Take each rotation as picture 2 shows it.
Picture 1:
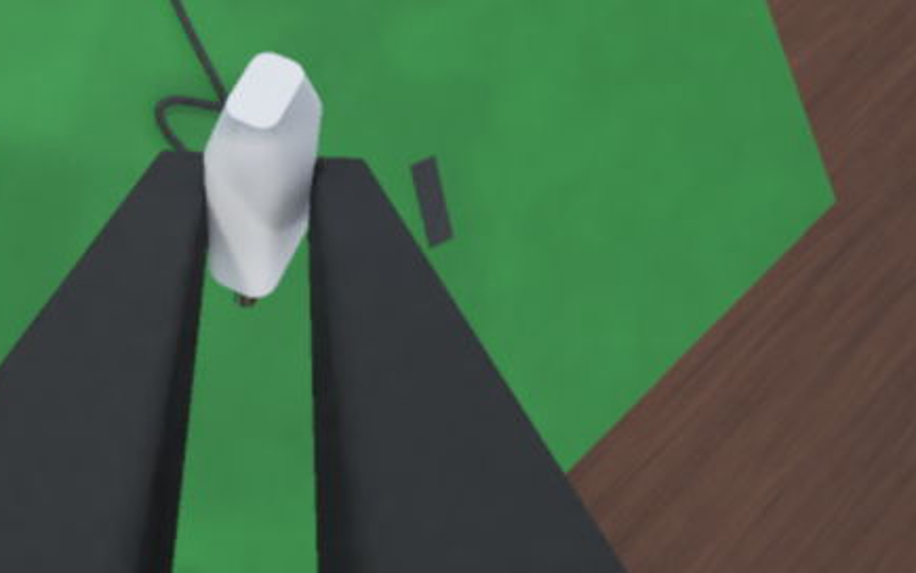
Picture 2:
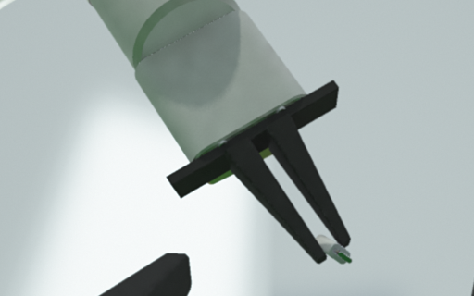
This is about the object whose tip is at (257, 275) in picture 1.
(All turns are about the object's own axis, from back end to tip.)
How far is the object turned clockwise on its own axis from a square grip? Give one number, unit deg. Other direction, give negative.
-24
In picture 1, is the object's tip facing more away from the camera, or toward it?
away
